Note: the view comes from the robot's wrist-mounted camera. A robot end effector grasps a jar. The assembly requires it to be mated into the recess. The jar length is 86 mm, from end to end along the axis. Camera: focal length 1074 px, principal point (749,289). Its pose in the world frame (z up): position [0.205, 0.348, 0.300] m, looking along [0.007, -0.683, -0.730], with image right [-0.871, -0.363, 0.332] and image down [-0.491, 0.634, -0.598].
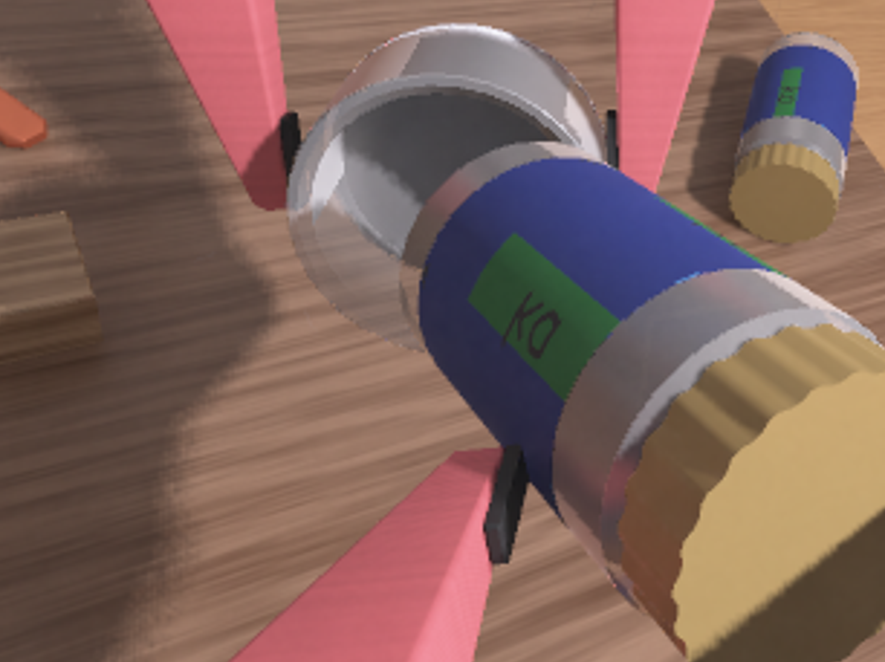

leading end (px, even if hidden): (523,262)
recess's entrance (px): (449,225)
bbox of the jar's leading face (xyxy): [408, 150, 626, 367]
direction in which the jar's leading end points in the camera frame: [-0.56, -0.38, 0.74]
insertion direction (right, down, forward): [-0.10, -0.49, 0.87]
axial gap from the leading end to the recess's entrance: 20.5 mm
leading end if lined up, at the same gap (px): (433,278)
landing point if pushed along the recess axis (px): (531,211)

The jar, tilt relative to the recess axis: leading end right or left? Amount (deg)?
26° left

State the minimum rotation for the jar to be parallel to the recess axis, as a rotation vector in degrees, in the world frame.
[-14, 5, -24]

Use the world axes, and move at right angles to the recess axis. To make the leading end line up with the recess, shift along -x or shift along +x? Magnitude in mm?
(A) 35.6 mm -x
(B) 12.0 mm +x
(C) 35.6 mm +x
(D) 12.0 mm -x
B

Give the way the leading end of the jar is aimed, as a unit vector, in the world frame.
[0.68, -0.54, -0.50]

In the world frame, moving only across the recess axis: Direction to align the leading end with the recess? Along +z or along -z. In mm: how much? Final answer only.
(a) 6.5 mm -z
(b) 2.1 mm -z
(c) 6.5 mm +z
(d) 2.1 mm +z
a

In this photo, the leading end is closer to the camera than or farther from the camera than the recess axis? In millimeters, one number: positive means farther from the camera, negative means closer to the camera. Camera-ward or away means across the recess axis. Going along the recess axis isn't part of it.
-7.0

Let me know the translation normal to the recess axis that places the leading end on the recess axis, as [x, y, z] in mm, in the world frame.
[12.0, 7.5, -6.5]

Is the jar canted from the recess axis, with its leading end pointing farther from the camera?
yes

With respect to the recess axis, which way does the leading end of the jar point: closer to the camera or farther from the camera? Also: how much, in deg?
12° farther
